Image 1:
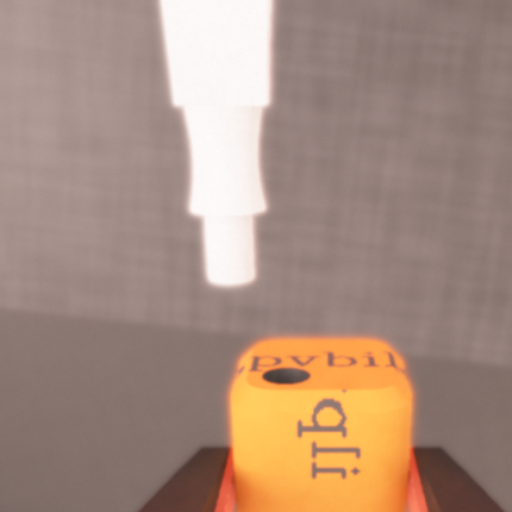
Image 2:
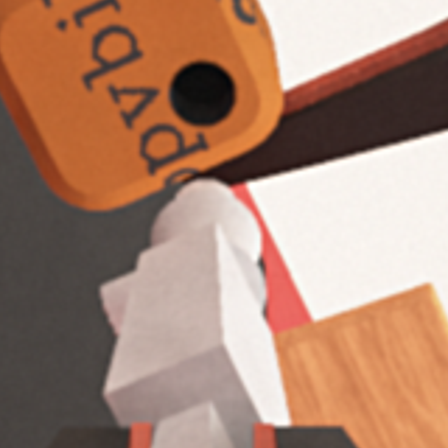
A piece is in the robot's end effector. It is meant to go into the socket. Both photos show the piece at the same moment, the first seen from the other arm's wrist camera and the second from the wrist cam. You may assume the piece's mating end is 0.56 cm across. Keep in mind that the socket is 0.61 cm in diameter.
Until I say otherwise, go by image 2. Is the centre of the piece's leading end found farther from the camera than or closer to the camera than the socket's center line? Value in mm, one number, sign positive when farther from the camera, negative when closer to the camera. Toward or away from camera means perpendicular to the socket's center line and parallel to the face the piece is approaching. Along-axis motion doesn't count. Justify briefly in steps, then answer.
Image 2: tip at (205, 210), socket at (202, 94)
Image 1: tip at (231, 278), socket at (286, 375)
Let g be the gap along the axis, d the offset away from image 2's camera, and s the offset to the right in image 2
s ≈ 0.1 mm
In image 2 it looks 9.7 mm out along the axis: 0.25 g + 0.97 d = 9.7
In image 1 it looks 11.8 mm out along the axis: 0.93 g + 0.16 d - 0.32 s = 11.8
Solving: g = 11.5 mm, d = 7.0 mm
So: 7.0

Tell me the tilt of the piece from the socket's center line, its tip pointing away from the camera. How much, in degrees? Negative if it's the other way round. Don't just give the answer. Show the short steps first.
If it were straight, the piece would be seen about 18° from end-on
It's seen about 18° from end-on
Its tail end leans 18 - 18 = 0°
So: 0
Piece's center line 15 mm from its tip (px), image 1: (225, 147)
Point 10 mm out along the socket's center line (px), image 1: (284, 296)
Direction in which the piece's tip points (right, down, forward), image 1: [0.00, 0.91, 0.42]
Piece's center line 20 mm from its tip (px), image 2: (206, 296)
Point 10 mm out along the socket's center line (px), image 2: (202, 124)
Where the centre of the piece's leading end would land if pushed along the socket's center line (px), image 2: (204, 170)
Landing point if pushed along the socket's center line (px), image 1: (236, 368)

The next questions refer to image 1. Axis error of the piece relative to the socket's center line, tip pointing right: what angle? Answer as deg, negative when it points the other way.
0

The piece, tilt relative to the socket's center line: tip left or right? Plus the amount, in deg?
0°

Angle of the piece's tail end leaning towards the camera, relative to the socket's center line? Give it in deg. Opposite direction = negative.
0
